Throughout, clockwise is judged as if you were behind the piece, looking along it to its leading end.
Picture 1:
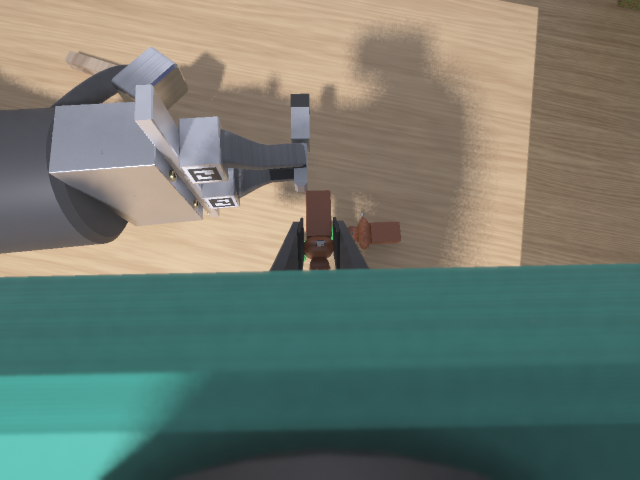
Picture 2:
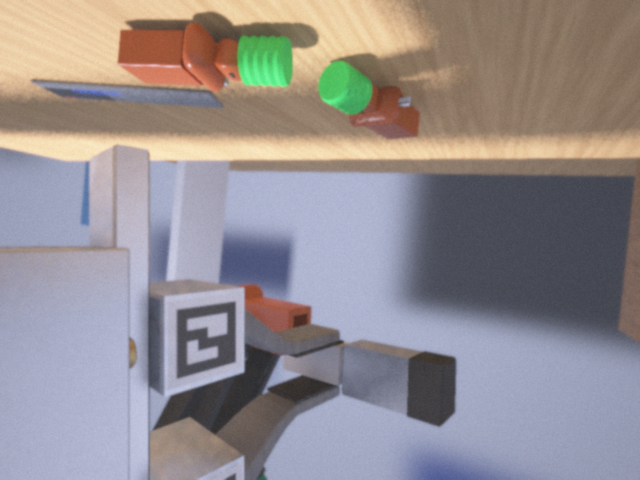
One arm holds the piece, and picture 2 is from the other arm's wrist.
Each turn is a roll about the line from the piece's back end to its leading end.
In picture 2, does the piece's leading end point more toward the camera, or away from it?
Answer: toward
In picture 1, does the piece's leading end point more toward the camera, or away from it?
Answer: away
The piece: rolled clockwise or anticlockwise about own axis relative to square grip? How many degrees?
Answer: 3° clockwise
